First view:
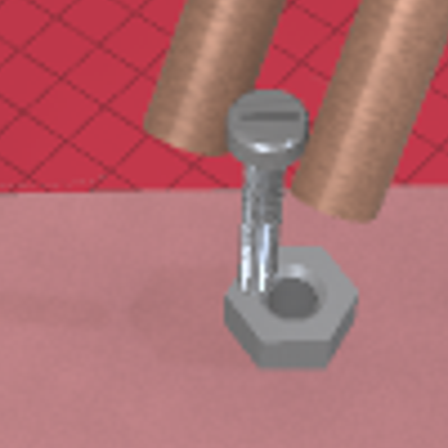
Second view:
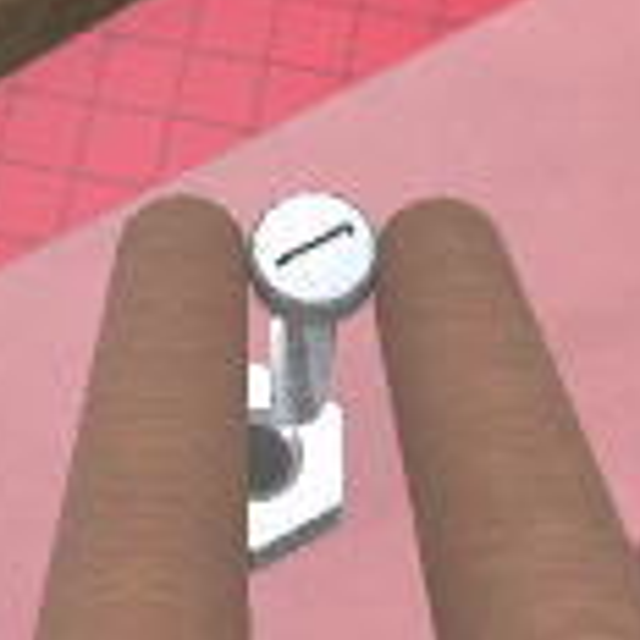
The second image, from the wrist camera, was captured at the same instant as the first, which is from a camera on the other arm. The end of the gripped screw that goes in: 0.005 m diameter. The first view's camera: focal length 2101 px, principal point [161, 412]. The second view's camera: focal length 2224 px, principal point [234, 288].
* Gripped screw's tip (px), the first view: [256, 281]
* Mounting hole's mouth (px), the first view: [292, 292]
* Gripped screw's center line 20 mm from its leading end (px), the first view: [264, 180]
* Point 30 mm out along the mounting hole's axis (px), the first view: [306, 145]
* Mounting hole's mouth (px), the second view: [253, 454]
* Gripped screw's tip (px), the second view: [296, 401]
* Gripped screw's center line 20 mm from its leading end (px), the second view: [307, 309]
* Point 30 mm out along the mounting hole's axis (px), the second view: [258, 310]
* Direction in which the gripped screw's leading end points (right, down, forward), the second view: [-0.01, 0.40, 0.92]
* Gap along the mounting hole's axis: 4 mm
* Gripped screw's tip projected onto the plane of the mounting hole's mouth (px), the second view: [295, 419]
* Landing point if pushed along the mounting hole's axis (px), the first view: [255, 300]

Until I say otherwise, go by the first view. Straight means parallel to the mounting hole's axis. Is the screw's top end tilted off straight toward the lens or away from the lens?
Away from the lens, 2 degrees.

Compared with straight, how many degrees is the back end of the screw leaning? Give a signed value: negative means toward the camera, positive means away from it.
+2°

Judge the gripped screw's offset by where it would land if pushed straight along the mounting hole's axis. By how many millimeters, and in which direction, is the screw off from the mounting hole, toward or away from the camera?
2 mm toward the camera

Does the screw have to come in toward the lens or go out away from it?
out

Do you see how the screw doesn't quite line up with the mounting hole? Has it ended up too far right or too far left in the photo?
It's ended up too far left.
